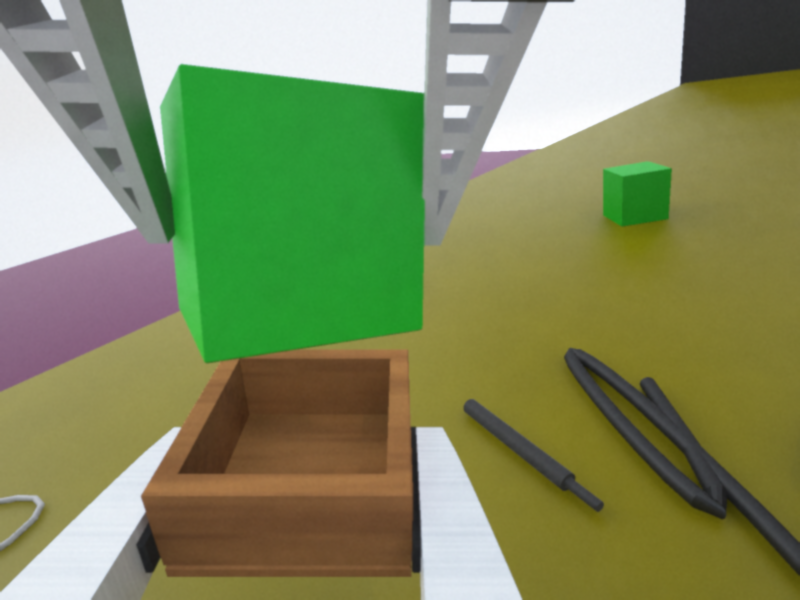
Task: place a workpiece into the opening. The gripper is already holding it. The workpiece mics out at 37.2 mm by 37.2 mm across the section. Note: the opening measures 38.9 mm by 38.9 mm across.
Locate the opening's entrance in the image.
(301,406)

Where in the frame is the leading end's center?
(292,319)

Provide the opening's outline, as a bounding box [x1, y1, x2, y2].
[177, 358, 390, 473]

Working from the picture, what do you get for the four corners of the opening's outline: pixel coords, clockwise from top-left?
(239,358), (390,358), (386,473), (177,473)

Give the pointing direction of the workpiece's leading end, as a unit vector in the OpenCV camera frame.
[-0.01, 0.97, 0.22]

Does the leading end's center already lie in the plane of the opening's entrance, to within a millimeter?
No

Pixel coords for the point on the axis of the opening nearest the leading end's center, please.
(290,313)

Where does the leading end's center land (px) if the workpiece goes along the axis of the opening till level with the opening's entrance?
(302,413)

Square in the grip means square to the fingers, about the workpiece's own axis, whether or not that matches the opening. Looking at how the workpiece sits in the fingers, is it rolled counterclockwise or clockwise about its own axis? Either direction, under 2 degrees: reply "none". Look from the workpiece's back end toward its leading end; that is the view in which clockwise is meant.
Counterclockwise

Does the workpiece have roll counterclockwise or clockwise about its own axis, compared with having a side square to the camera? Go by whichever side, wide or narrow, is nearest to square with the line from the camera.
Counterclockwise

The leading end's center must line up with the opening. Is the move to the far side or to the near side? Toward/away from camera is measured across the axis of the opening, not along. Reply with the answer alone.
Far side

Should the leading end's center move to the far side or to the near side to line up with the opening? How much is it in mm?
Far side, 2 mm

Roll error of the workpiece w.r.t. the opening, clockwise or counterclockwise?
Counterclockwise

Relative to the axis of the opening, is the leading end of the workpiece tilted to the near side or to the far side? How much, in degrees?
Near side, 13 degrees

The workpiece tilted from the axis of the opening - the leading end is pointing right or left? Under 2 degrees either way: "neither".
Left
